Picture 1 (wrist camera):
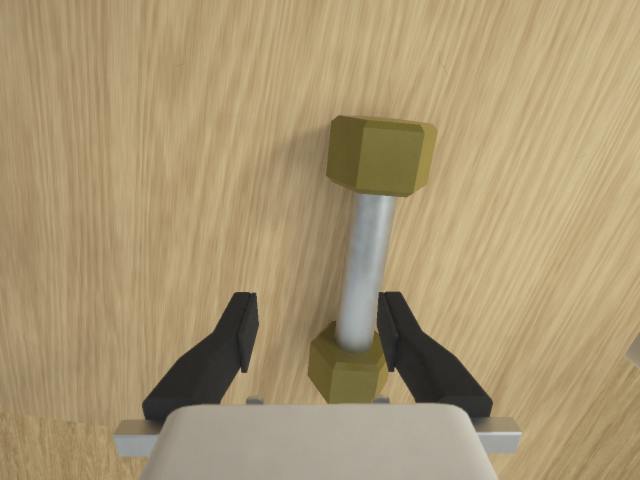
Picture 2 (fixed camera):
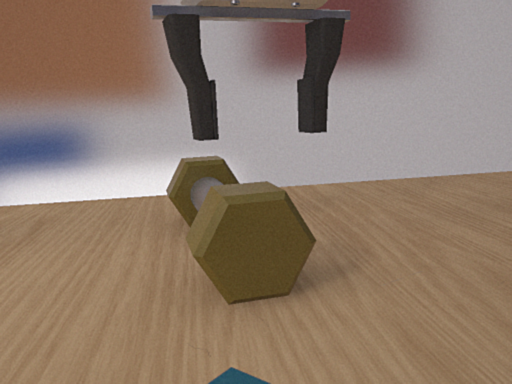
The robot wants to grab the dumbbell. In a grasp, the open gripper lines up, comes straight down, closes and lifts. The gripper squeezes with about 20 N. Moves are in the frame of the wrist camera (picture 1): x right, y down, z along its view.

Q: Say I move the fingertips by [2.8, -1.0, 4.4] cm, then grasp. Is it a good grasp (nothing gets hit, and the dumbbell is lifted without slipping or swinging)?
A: Yes.
